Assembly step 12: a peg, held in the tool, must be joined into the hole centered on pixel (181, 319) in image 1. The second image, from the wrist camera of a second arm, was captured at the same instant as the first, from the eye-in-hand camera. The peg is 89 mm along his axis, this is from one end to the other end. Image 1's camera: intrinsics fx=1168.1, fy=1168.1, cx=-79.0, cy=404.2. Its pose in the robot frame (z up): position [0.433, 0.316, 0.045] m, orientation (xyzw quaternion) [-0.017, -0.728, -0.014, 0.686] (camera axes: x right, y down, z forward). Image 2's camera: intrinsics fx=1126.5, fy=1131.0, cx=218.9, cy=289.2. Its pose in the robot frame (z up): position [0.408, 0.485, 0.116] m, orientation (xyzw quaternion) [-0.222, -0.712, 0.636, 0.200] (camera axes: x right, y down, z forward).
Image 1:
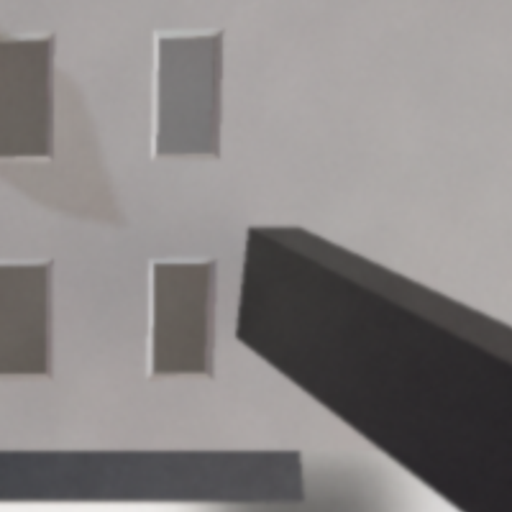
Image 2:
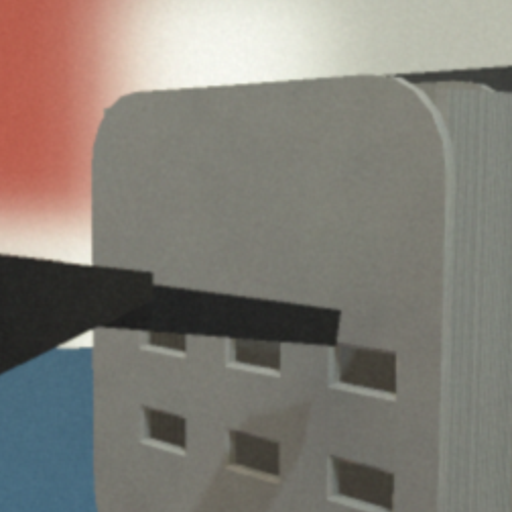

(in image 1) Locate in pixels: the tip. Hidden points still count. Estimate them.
(263, 280)

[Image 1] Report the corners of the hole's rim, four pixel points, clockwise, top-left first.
(155, 263), (211, 263), (207, 375), (152, 375)

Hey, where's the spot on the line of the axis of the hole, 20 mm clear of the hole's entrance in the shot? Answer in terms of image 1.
(205, 332)

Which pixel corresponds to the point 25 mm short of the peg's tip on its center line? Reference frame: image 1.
(342, 329)

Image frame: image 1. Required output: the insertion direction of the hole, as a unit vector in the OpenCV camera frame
[0.06, -0.16, 0.99]

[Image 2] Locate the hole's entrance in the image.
(361, 370)

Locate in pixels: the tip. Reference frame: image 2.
(308, 323)

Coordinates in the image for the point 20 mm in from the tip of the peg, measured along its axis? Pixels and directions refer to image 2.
(252, 317)

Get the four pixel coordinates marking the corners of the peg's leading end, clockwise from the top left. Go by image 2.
(282, 306), (338, 315), (335, 340), (279, 331)

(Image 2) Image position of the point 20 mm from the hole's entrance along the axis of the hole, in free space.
(293, 382)

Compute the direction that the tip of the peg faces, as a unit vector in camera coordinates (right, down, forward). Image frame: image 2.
[0.60, 0.08, 0.79]

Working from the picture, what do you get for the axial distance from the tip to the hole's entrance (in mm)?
9.4

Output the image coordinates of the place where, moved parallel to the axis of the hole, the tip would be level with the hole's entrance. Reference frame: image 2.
(339, 319)

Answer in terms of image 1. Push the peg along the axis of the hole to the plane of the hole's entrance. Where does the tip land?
(249, 277)

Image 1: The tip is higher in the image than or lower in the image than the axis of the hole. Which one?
higher

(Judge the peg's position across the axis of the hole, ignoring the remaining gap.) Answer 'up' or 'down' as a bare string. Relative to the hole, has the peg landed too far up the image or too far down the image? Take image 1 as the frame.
up

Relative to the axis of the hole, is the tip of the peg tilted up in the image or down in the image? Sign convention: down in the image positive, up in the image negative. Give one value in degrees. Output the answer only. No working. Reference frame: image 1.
-10
